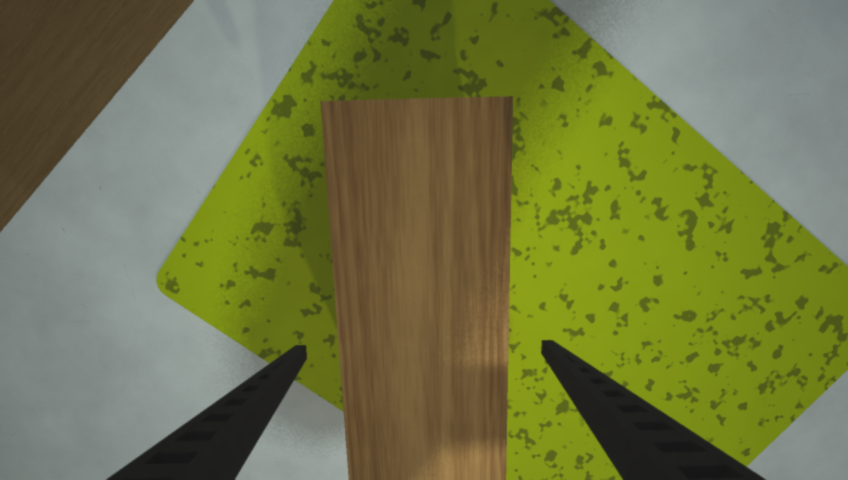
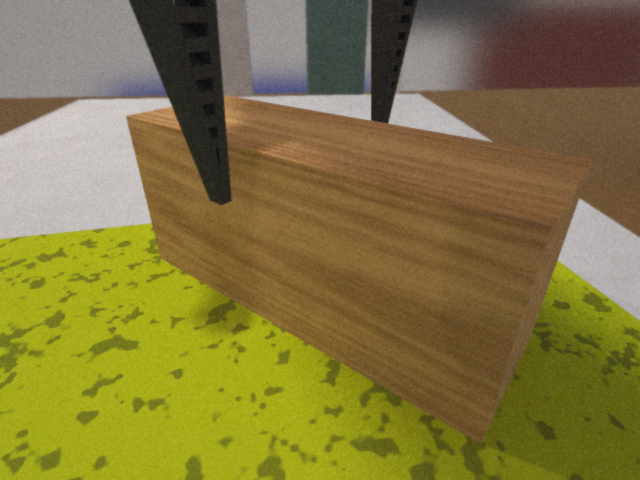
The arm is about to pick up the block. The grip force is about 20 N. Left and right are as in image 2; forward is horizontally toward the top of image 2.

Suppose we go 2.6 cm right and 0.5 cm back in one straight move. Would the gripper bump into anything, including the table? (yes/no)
no
